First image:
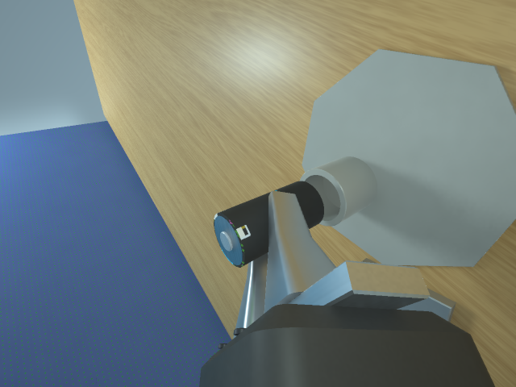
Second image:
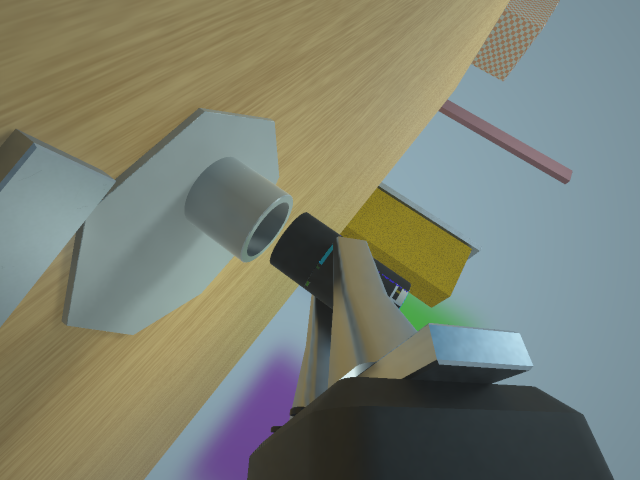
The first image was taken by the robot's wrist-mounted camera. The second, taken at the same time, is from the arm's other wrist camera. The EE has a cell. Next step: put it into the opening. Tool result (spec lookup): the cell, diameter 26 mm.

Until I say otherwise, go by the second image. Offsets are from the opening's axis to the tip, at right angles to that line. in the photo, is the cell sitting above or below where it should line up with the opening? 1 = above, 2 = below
1
